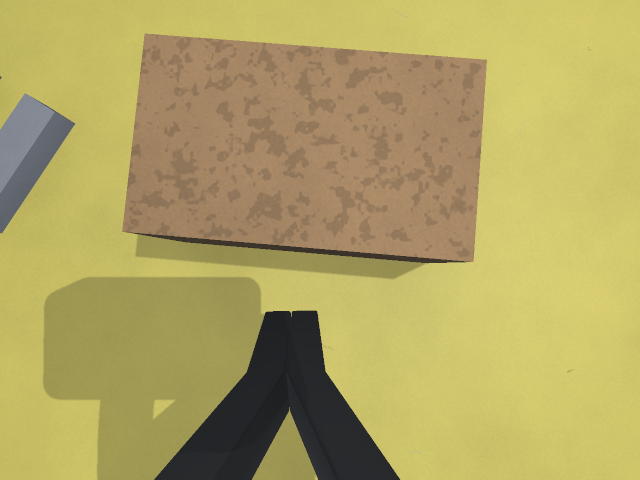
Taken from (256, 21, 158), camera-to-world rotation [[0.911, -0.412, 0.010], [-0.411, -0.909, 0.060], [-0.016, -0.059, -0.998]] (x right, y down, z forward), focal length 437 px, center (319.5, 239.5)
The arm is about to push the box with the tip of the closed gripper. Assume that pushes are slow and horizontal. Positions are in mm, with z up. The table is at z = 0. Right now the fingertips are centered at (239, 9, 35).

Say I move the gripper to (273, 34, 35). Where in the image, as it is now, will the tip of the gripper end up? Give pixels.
(365, 201)

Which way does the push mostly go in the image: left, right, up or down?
up

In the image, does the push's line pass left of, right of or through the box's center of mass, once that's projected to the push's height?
Right of it

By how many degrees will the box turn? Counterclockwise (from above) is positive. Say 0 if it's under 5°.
22
